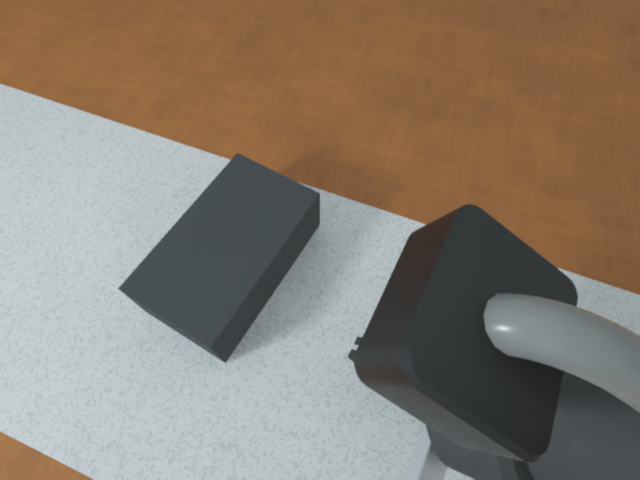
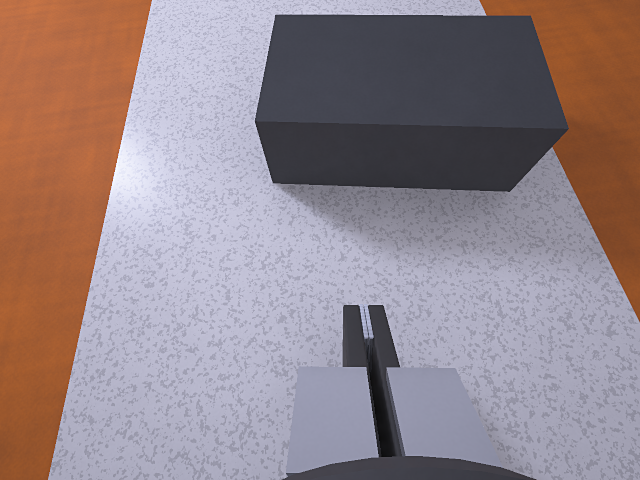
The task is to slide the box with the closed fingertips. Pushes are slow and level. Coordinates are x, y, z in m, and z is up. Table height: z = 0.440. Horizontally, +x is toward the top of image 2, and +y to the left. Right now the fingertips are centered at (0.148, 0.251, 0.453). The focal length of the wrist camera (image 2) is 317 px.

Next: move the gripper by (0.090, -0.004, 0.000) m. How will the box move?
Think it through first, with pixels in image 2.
The push goes from (362, 333) to (360, 120).
In image 2, it goes mostly up.
The center of mass is at (394, 104). Projected to the push's height, it's at (392, 115).
The push's line passes left of the center of mass.
Pushing up, left of the center of mass, turns it clockwise.
Answer: It slides, and turns clockwise by about 20° (seen from above).

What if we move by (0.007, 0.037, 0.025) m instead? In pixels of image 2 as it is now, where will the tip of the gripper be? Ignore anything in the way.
(227, 292)
